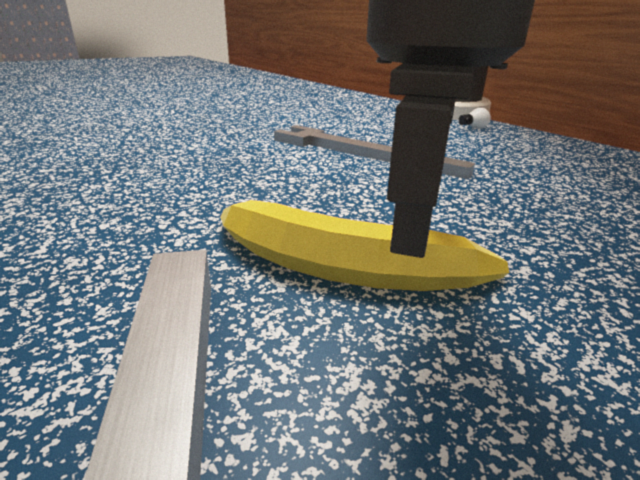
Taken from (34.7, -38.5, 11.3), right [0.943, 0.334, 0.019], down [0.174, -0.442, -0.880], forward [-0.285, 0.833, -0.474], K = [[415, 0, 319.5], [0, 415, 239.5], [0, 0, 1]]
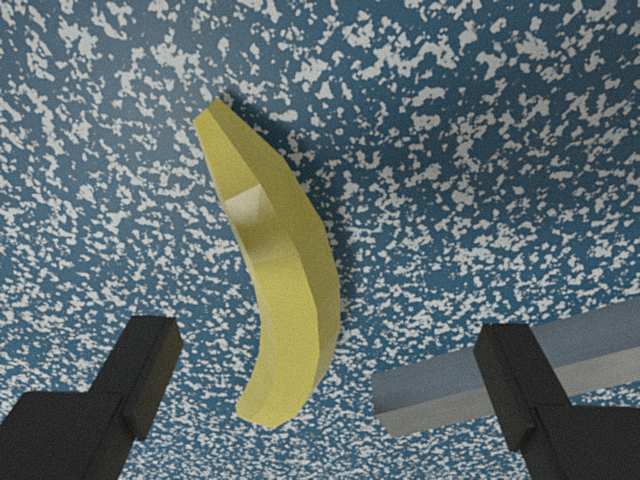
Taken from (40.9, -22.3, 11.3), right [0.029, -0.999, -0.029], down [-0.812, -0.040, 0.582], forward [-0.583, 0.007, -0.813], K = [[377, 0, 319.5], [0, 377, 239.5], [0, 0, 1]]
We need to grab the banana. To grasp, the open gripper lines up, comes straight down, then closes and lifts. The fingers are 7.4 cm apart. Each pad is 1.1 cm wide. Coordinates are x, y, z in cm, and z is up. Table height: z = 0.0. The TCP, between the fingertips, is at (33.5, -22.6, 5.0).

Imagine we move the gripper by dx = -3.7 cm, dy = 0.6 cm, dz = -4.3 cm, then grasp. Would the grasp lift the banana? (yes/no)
yes
